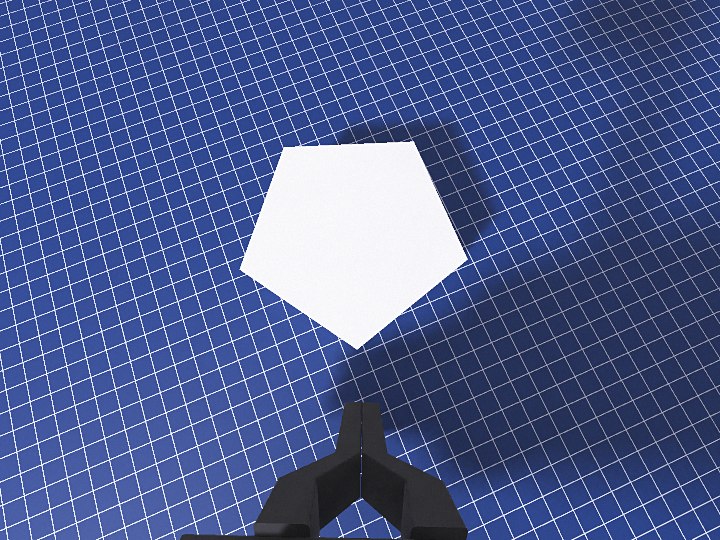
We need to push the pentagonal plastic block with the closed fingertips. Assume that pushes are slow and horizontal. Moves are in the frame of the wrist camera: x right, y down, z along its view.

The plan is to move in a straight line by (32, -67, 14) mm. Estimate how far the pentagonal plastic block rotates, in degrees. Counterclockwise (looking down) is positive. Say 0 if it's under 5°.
21
